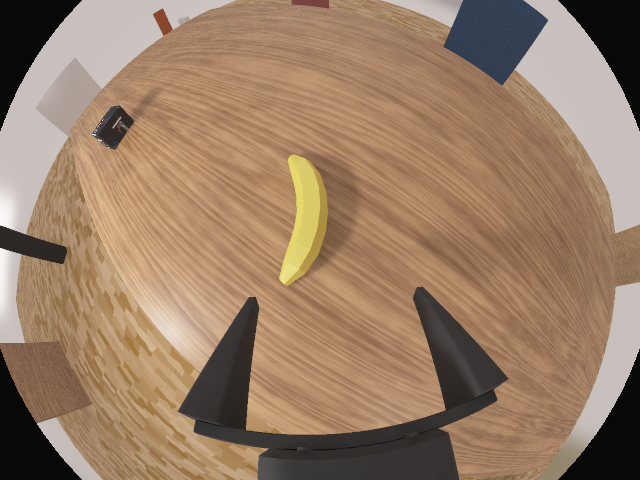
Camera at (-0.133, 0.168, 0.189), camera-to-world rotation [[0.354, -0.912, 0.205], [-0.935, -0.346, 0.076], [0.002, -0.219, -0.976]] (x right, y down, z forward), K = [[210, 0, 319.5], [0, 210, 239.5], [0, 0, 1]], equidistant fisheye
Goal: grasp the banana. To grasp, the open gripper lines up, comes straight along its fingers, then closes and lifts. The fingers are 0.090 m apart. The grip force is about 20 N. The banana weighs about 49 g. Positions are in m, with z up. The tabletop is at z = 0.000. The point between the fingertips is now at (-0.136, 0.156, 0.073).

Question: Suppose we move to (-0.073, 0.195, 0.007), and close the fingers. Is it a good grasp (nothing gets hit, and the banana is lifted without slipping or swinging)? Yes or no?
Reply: Yes
